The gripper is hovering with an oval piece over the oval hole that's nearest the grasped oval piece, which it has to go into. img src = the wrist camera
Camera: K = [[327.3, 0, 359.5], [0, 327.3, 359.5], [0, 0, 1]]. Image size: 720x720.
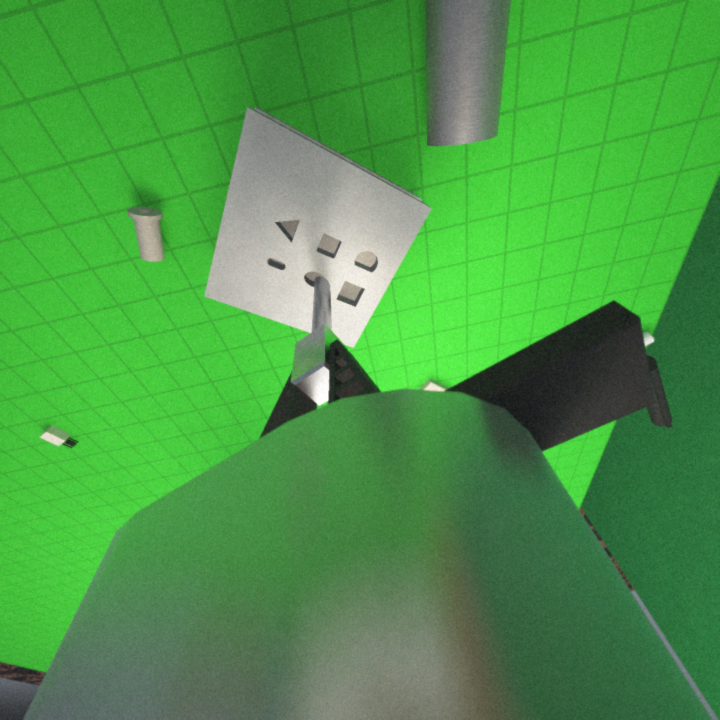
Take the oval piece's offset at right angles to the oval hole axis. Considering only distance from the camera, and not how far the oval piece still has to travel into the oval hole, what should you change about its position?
Move it closer to the camera
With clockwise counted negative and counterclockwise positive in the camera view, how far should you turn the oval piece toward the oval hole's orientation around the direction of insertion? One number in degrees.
+29°
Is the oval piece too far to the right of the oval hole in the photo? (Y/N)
Y
